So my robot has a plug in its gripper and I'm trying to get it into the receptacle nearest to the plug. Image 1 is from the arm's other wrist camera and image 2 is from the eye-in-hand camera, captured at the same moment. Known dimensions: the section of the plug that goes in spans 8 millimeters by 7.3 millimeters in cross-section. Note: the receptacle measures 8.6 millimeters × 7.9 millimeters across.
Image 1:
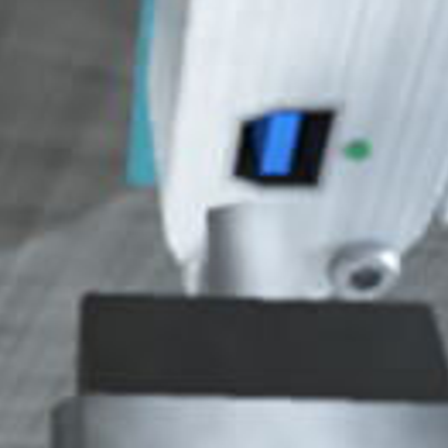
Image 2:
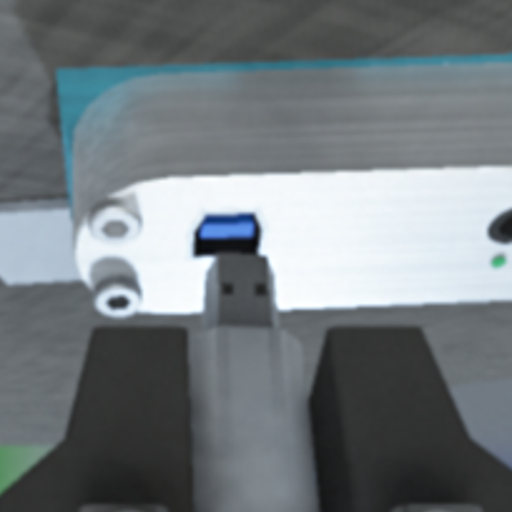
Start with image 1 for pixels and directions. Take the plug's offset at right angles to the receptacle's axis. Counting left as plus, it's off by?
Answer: 4.3 mm
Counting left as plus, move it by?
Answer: -4.3 mm
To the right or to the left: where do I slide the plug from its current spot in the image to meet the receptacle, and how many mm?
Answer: To the right, 4.3 mm
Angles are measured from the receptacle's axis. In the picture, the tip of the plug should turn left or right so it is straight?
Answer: left
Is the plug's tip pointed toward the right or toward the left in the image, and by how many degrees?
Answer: Toward the right, 6°
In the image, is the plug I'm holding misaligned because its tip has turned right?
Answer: Yes
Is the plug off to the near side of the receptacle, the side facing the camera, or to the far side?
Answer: near
